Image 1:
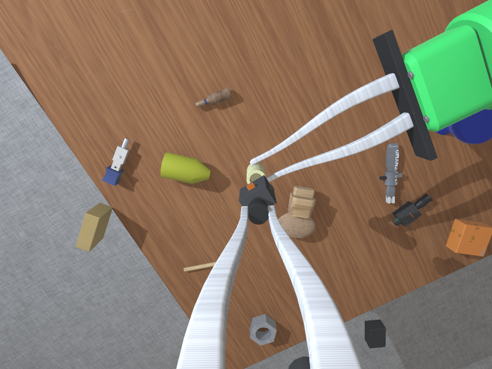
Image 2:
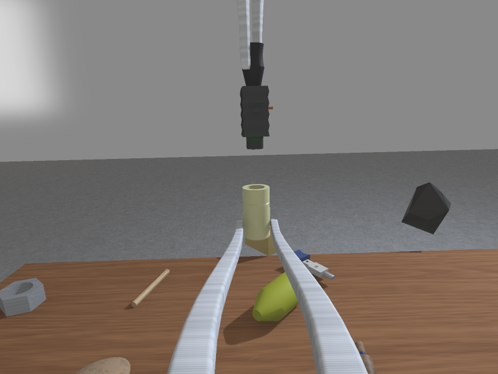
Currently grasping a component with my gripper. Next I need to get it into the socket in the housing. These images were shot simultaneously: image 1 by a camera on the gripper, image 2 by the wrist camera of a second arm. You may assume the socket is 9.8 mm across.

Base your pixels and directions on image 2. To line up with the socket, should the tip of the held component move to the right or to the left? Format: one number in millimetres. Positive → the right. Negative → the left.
0.0
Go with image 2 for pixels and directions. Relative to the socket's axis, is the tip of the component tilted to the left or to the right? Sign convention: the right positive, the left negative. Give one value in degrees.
0
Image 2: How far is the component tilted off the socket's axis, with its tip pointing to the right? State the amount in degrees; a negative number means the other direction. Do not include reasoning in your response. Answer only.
0
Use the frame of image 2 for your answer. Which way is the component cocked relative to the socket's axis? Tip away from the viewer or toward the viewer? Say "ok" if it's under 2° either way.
ok
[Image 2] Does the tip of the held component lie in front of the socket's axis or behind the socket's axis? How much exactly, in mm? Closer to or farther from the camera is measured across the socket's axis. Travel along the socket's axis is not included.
0.0 mm
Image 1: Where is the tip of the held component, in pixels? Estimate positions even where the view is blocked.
(256, 187)
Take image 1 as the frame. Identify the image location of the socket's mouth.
(256, 179)
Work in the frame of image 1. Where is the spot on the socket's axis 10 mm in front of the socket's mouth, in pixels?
(256, 183)
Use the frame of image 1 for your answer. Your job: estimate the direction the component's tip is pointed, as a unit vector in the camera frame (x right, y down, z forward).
[0.01, -0.28, 0.96]
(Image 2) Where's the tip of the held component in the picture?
(254, 148)
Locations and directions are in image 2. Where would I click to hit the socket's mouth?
(255, 187)
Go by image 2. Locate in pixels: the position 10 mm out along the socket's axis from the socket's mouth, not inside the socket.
(255, 168)
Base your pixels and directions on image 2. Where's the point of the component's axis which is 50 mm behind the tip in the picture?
(252, 46)
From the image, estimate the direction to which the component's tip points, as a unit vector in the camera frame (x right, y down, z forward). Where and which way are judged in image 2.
[0.03, 0.97, 0.23]
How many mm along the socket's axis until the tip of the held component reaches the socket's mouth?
20.9 mm
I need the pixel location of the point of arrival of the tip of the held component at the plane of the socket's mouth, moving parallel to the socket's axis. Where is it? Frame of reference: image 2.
(255, 187)
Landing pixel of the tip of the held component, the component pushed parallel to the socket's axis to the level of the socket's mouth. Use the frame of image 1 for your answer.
(256, 179)
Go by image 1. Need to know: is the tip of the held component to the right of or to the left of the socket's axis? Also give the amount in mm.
0.0 mm
